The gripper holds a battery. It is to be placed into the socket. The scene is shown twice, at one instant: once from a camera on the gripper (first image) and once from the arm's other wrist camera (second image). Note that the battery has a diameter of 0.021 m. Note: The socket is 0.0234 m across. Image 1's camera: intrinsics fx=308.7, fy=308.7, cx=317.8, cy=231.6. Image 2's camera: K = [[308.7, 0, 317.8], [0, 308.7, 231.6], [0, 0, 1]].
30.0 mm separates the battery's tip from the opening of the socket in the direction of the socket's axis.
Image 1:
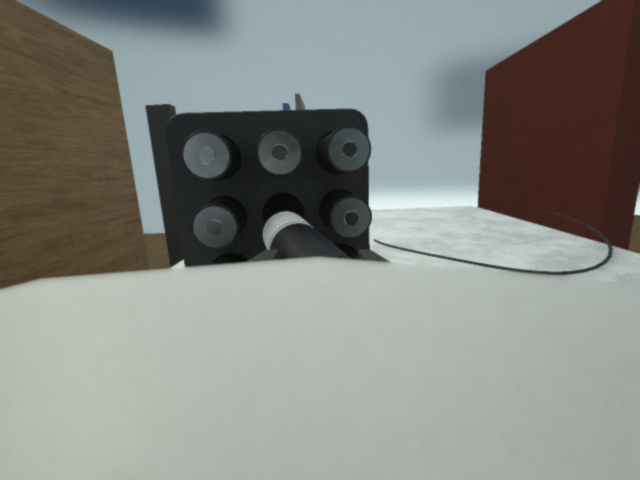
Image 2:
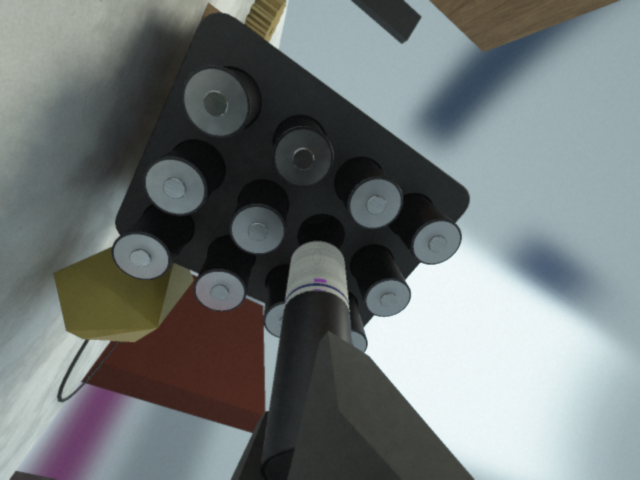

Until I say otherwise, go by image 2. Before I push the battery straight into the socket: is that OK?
Not yet. Tilt the battery's rear end 7° right and 4° to the near side, pivoting on its tip. Shift the battery 3.7 mm right and 3.6 mm to the far side. Then slide it straight in.
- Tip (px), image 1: (285, 233)
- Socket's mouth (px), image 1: (283, 213)
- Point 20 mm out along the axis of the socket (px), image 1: (284, 219)
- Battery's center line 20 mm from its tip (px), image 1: (293, 244)
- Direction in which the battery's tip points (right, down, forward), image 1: [-0.26, -0.22, 0.94]
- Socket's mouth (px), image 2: (321, 235)
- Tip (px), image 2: (317, 263)
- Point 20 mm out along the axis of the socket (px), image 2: (325, 256)
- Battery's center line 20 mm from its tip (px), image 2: (316, 298)
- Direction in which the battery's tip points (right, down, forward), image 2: [0.01, -0.51, 0.86]
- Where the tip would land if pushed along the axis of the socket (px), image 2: (312, 230)
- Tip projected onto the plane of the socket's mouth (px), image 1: (284, 222)
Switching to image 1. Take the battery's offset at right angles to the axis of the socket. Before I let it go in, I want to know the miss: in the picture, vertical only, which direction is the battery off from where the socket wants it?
Down
